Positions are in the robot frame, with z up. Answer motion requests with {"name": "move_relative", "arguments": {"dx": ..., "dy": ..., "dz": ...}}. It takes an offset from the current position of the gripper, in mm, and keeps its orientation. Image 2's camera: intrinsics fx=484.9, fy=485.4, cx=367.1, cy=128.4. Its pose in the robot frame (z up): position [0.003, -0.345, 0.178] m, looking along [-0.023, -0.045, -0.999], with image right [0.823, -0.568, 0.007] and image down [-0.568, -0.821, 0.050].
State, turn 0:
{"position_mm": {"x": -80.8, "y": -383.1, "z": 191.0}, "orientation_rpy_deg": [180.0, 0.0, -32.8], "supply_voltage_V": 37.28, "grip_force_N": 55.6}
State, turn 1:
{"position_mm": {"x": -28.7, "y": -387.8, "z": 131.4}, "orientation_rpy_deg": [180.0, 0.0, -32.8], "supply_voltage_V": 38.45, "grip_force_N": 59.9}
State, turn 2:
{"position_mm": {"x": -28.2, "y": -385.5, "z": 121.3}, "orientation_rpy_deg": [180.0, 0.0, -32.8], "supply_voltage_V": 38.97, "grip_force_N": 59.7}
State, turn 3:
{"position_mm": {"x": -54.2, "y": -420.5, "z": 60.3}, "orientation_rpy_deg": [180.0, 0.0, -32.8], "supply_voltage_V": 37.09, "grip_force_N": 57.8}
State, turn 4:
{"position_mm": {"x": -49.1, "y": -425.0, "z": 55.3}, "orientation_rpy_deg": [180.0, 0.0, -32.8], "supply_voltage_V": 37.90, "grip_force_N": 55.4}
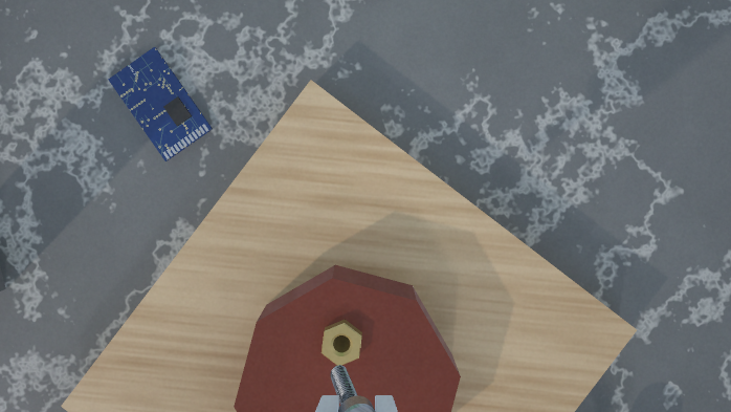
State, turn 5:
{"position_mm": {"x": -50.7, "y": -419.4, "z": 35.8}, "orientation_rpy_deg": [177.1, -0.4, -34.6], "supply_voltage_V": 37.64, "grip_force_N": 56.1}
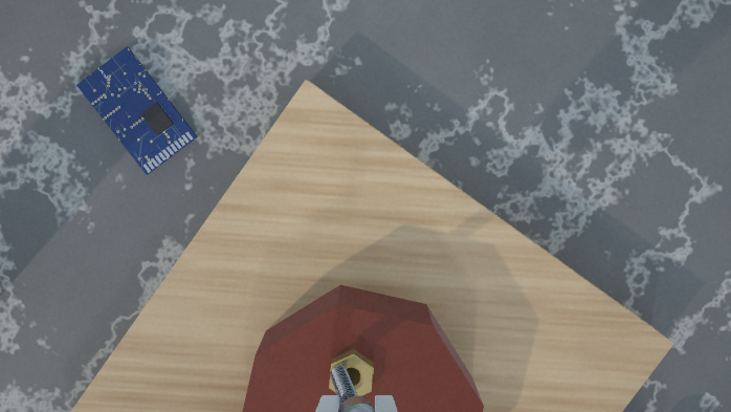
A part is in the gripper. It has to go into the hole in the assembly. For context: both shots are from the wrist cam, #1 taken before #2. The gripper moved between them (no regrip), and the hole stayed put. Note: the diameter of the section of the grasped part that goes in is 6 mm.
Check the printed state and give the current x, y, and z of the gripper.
{"x": -50.7, "y": -419.4, "z": 35.8}
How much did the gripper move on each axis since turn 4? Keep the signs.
{"x": -1.6, "y": 5.6, "z": -19.5}
